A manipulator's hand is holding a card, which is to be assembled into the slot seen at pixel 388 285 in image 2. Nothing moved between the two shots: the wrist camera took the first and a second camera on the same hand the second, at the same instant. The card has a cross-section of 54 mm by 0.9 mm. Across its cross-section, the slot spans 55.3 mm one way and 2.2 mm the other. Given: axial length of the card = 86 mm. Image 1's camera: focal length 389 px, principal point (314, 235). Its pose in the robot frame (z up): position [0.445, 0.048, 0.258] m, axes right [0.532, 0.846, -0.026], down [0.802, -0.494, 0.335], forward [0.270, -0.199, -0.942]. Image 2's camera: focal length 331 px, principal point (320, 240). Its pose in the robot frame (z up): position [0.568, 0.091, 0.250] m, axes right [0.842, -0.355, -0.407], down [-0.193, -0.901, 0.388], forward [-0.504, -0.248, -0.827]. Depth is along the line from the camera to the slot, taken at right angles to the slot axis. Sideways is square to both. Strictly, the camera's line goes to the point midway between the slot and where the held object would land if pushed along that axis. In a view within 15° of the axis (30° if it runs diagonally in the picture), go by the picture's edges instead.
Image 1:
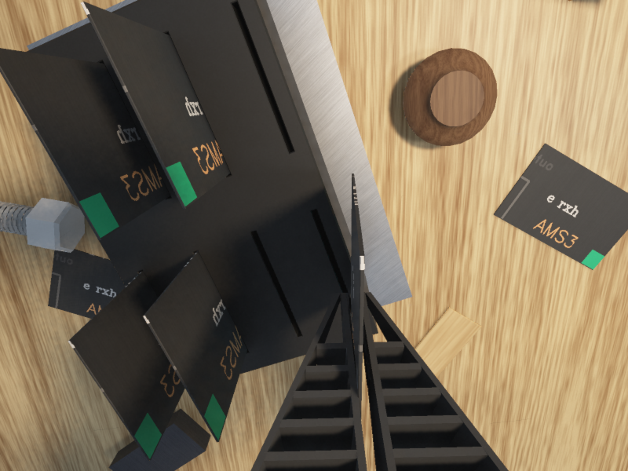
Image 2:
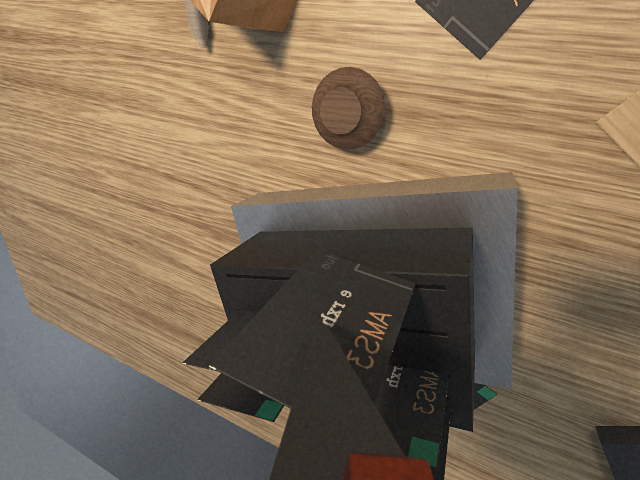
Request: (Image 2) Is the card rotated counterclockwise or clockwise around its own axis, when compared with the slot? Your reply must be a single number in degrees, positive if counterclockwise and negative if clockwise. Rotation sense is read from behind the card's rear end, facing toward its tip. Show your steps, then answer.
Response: Across its tip, its midline runs from (319, 250) to (412, 282)
Matched to the slot, that would run from (319, 264) to (414, 268)
So it's rolled about 19° clockwise
Final answer: -19

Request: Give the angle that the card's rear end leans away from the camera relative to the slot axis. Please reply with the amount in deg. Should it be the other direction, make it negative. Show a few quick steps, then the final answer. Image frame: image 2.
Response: If it were straight, the card would be seen about 33° from end-on
It's seen about 35° from end-on
Its rear end leans 35 - 33 = 2° away from the camera, so its tip points toward the camera
Final answer: 2

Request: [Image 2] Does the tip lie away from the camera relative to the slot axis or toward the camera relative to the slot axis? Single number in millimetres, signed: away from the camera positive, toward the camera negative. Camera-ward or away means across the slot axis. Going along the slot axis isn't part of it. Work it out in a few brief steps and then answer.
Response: Image 2: tip at (363, 266), slot at (388, 285)
Image 1: tip at (352, 237), slot at (335, 267)
Let g be the gap along the axis, d the offset away from image 2's camera, and s the offset to the right in image 2
s ≈ -15.6 mm
In image 2 it looks -3.4 mm out along the axis: 0.55 g + 0.83 d + 0.07 s = -3.4
In image 1 it looks 7.7 mm across the axis (right is positive): -0.96 d - 0.27 s = 7.7
Solving: g = 1.3 mm, d = -3.6 mm
Final answer: -3.6
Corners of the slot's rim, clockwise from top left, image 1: (311, 211), (316, 209), (357, 318), (353, 320)
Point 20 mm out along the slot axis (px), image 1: (337, 289)
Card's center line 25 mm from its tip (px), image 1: (353, 260)
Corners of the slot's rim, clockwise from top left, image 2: (339, 280), (444, 286), (444, 290), (339, 284)
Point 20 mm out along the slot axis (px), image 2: (378, 306)
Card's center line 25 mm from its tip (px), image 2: (347, 292)
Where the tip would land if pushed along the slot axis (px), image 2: (364, 265)
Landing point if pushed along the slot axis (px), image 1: (352, 236)

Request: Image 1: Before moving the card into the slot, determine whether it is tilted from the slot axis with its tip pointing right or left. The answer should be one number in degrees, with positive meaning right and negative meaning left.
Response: 3

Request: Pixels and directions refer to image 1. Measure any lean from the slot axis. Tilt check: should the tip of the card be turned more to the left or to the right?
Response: left
